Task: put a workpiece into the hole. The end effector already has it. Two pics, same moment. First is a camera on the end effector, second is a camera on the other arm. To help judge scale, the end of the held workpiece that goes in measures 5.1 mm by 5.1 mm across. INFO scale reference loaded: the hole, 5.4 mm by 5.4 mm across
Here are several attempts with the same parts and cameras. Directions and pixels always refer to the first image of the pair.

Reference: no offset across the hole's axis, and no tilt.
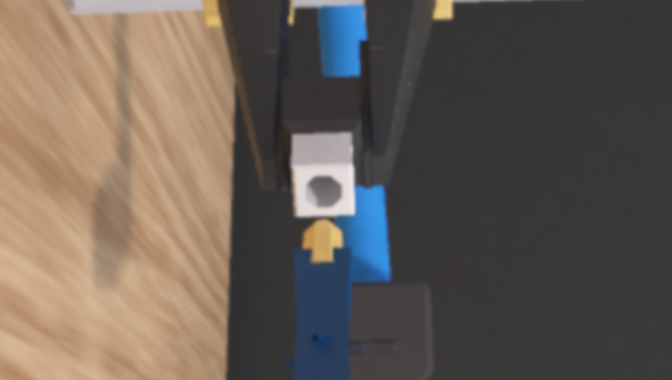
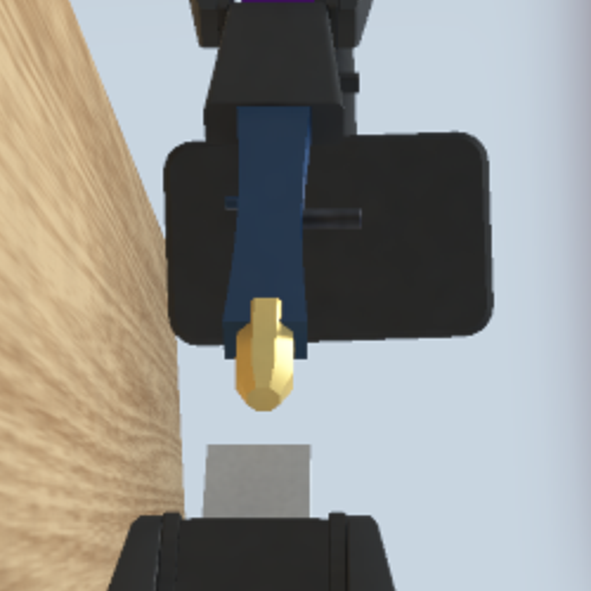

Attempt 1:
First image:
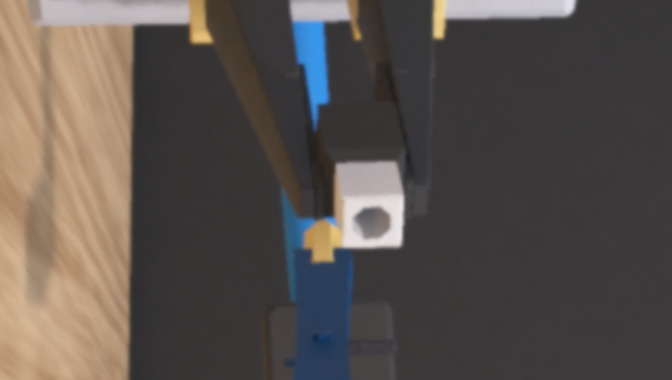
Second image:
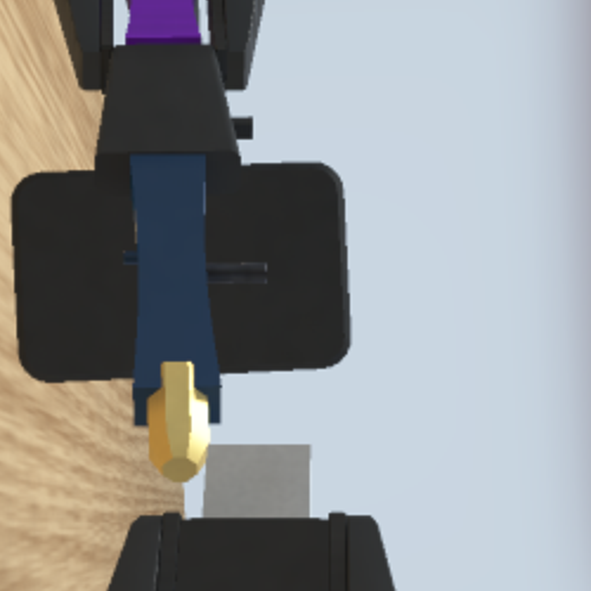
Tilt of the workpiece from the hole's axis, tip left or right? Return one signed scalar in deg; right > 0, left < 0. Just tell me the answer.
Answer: 5
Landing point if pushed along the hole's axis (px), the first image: (323, 228)

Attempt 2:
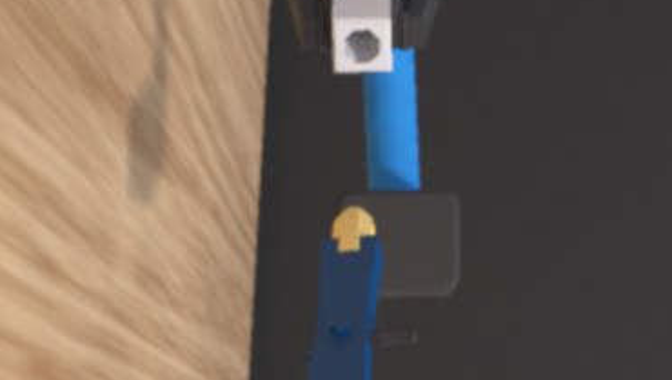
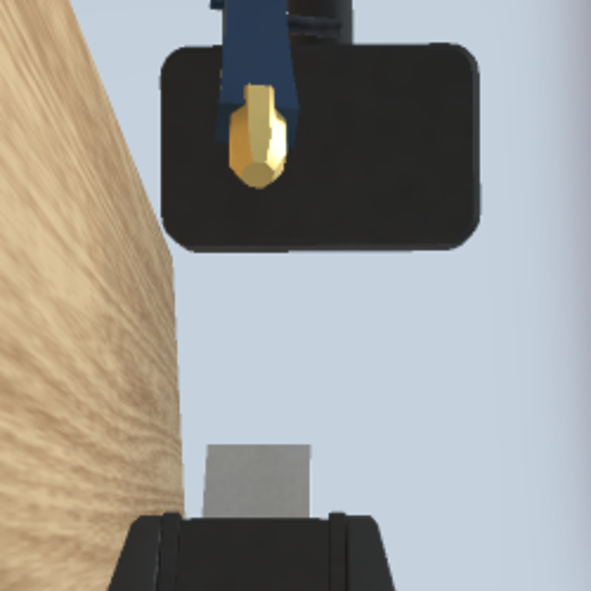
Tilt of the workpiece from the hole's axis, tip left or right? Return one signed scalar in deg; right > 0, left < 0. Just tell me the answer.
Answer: 2
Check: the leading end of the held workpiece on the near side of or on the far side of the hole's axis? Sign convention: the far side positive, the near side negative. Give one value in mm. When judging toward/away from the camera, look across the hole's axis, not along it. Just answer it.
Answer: 9.6
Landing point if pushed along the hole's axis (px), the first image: (357, 104)
